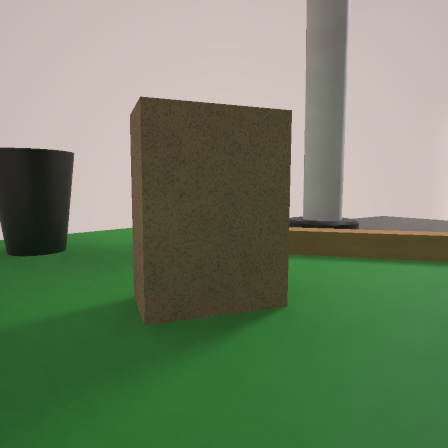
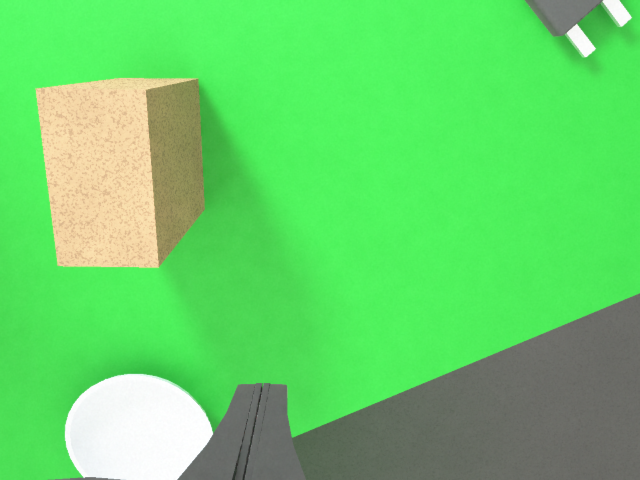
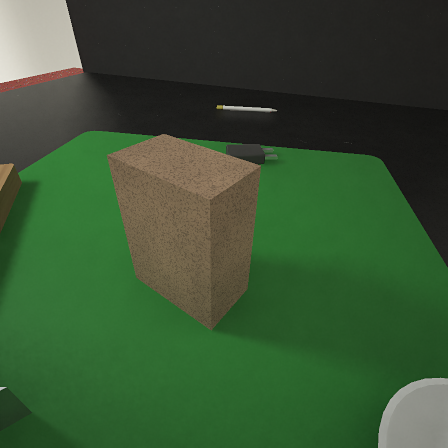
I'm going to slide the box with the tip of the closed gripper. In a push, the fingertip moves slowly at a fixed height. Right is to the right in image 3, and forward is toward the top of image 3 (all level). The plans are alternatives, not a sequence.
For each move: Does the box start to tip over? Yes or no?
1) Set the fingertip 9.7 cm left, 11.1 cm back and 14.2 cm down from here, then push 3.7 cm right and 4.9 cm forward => Yes
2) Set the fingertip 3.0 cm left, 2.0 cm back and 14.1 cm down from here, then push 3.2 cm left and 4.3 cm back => Yes
